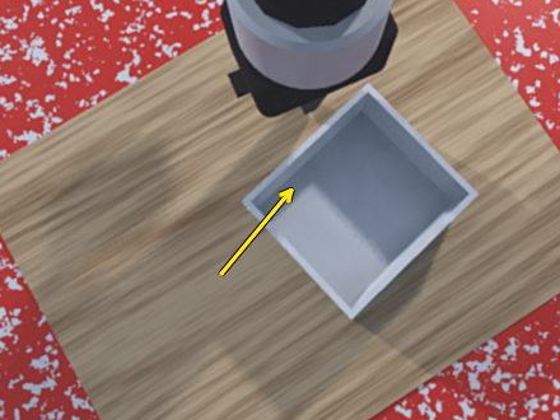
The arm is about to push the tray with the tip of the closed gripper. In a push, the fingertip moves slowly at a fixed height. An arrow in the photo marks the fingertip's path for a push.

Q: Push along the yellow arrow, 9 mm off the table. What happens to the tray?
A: It slides, and turns clockwise by about 25° (seen from above).
